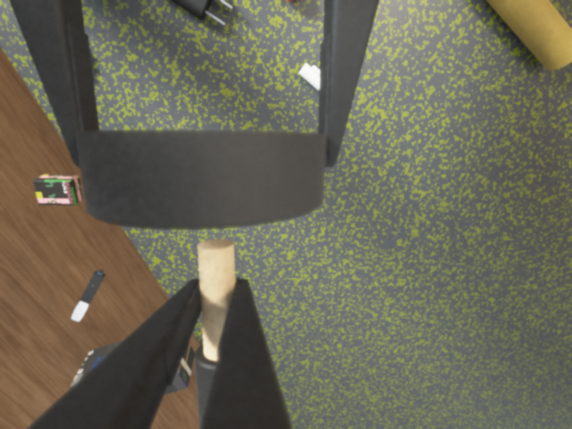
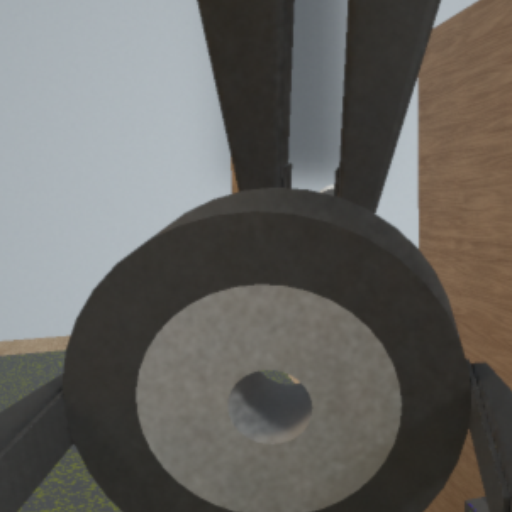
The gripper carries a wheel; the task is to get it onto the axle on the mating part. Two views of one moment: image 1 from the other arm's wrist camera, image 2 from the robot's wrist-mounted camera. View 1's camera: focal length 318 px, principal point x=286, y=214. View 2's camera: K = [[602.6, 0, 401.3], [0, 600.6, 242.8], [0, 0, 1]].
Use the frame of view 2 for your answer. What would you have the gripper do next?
It's lined up and straight, so guide it straight on.

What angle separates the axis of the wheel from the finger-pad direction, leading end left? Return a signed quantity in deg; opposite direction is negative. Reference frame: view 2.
0
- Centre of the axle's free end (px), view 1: x=215, y=243
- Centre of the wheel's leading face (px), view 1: x=213, y=201
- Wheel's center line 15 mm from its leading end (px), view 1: x=210, y=138
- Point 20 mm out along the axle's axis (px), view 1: x=212, y=163
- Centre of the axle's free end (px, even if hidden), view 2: x=297, y=324
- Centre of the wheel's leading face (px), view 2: x=288, y=352
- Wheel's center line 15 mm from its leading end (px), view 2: x=271, y=404
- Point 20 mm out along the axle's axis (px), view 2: x=278, y=382
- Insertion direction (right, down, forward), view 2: [-0.03, -0.28, 0.96]
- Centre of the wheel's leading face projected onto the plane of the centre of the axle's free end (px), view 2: x=297, y=324
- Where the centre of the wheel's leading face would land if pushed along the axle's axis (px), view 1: x=215, y=243
